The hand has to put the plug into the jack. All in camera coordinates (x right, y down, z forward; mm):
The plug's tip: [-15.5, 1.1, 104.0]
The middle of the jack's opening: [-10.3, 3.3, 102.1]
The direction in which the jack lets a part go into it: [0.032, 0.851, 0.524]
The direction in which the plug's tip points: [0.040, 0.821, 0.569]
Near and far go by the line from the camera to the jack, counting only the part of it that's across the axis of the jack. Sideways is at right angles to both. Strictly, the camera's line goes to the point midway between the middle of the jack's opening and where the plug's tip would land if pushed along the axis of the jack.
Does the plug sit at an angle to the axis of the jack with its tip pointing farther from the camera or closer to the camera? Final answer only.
Farther

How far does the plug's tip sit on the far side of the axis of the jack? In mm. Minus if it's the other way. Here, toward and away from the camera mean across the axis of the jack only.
3.7

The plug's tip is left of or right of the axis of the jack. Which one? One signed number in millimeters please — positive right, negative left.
-4.7

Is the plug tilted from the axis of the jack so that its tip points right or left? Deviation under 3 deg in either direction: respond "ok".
ok
